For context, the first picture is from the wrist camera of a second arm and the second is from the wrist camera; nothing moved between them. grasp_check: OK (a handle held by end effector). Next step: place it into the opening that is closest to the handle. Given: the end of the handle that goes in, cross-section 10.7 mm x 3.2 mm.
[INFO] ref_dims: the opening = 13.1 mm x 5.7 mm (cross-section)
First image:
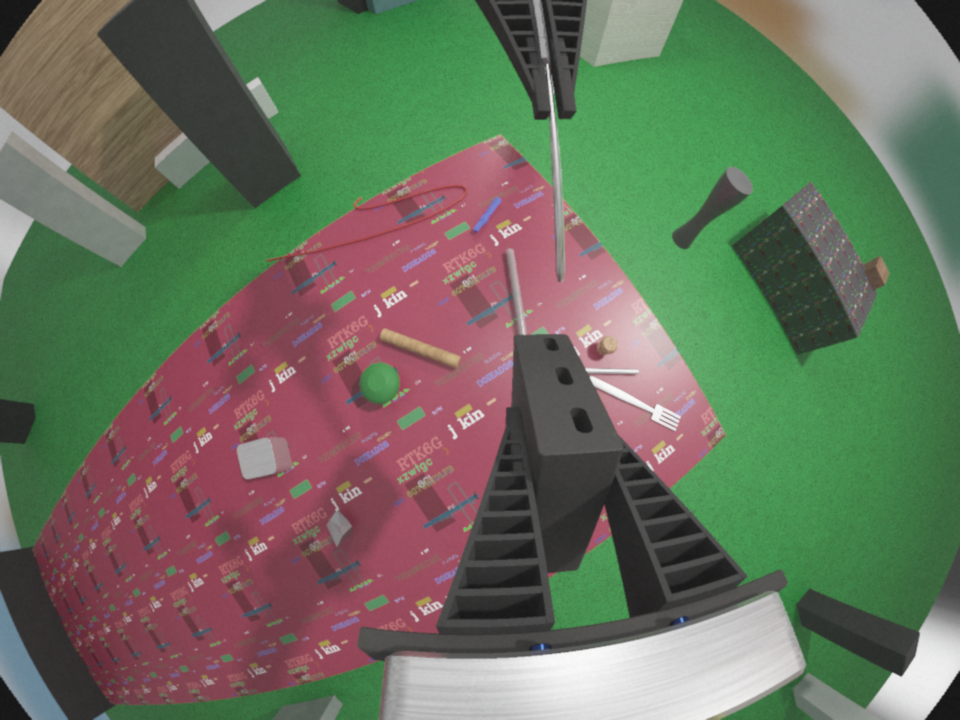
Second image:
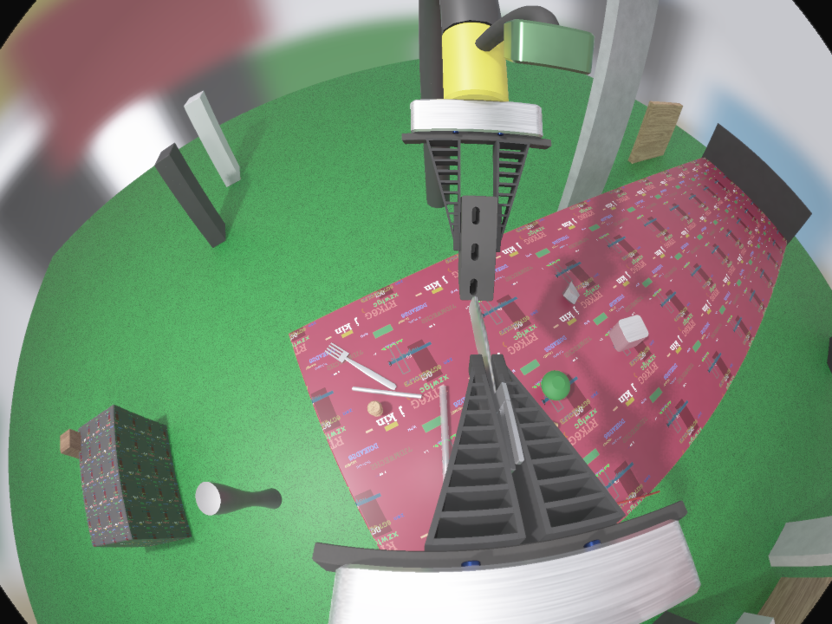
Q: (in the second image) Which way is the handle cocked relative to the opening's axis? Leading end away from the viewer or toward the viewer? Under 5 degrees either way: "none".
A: toward
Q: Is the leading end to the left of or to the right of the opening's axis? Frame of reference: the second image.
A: left
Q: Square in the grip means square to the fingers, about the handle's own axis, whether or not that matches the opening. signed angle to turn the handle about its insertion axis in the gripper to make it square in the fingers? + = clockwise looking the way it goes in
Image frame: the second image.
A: -18°
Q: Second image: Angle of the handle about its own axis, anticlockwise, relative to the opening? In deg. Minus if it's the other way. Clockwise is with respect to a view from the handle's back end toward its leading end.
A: -18
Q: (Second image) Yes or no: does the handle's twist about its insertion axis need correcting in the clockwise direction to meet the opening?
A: No
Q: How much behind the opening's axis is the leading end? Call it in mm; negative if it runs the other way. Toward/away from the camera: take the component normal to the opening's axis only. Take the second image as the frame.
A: +1.0
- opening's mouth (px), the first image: (551, 344)
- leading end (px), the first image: (560, 281)
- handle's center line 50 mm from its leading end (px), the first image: (556, 161)
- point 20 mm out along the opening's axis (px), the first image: (554, 301)
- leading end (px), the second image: (472, 300)
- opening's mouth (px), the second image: (473, 287)
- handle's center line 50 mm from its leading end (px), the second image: (481, 341)
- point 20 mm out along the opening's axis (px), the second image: (475, 294)
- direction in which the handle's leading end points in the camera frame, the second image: [0.07, -0.48, 0.88]
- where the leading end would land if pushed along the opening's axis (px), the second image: (470, 289)
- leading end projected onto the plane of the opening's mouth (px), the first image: (555, 342)
